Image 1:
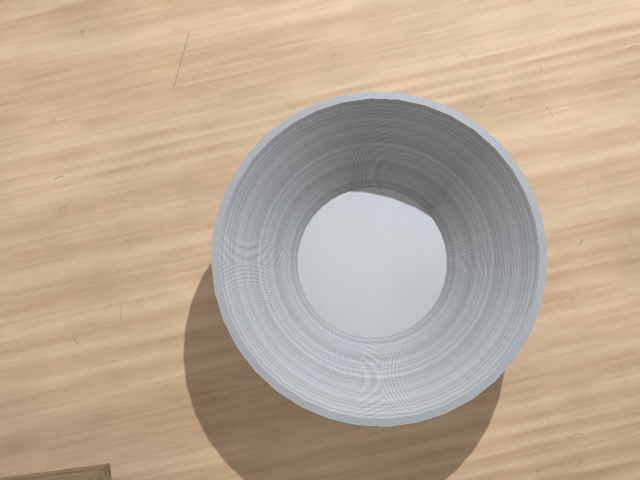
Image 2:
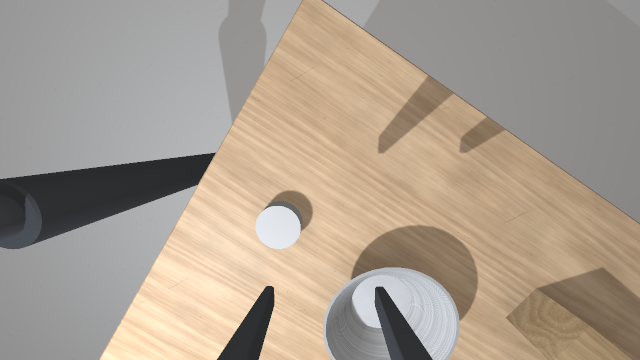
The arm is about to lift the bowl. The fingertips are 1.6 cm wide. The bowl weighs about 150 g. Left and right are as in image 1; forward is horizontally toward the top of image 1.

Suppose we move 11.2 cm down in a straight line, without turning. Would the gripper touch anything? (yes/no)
no
